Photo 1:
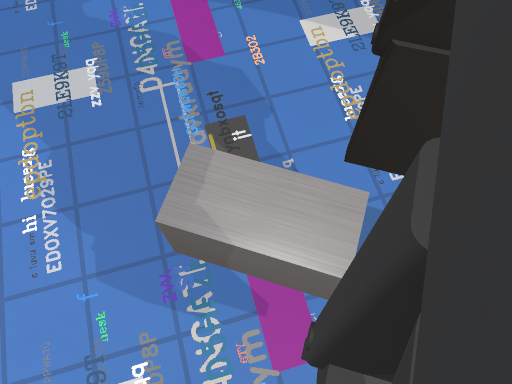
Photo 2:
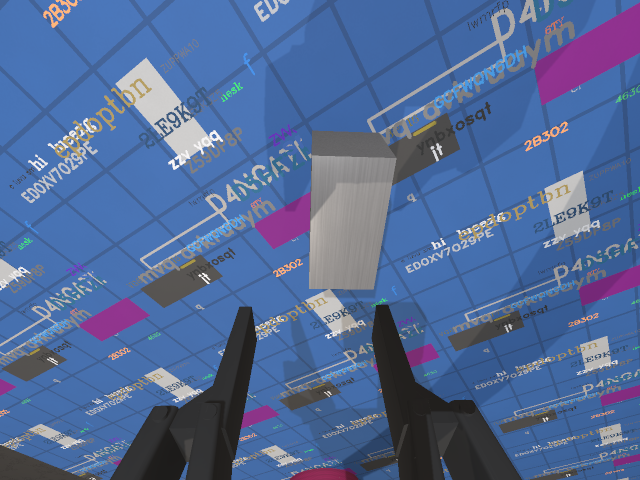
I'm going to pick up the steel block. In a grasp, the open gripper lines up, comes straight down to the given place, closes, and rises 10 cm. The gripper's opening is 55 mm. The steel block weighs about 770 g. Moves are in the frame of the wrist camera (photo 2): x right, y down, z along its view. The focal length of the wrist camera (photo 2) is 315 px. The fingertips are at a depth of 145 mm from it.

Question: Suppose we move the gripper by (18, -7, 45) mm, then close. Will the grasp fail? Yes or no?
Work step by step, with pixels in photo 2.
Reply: Open fingertips: (299, 292) and (390, 291)
Their height above the table: 23 mm
Way in: clear.
Between the pads: nothing. They close 5 mm to the side of it.
Answer: Yes

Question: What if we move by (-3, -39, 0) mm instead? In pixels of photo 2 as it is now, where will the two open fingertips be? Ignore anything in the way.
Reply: (248, 240) and (367, 239)

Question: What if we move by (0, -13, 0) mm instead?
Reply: (254, 295) and (373, 293)

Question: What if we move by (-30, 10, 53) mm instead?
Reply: (224, 318) and (312, 317)
